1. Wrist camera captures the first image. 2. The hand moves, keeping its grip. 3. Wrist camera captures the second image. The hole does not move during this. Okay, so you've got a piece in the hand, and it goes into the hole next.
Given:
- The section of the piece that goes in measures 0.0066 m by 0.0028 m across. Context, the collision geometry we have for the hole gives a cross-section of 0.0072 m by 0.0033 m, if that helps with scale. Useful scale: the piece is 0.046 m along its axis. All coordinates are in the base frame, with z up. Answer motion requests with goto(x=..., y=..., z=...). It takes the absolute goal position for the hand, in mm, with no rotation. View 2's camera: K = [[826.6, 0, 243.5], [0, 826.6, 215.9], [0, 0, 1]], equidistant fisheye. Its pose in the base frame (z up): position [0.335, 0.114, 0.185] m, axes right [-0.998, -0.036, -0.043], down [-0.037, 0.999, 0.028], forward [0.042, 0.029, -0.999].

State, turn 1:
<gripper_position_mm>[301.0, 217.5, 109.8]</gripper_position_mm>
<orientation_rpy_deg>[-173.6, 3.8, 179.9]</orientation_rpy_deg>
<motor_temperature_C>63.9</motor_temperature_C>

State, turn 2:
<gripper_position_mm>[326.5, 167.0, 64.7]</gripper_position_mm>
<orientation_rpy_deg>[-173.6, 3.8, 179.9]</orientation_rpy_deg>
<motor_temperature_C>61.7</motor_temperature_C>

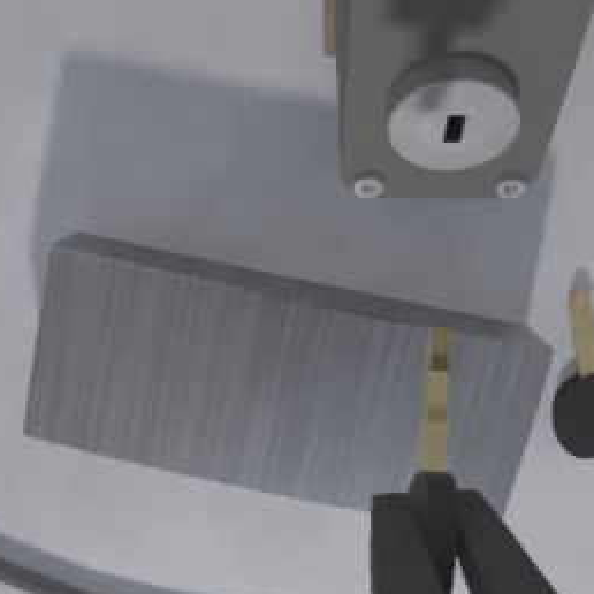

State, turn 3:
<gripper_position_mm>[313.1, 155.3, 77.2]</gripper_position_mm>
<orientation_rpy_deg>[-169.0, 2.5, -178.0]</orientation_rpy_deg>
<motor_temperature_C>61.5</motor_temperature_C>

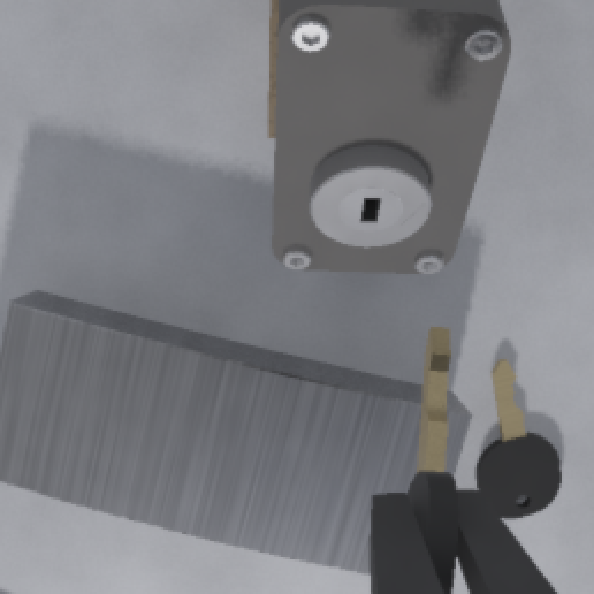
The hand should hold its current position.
goto(x=313.1, y=155.3, z=77.2)

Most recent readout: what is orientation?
[-169.0, 2.5, -178.0]
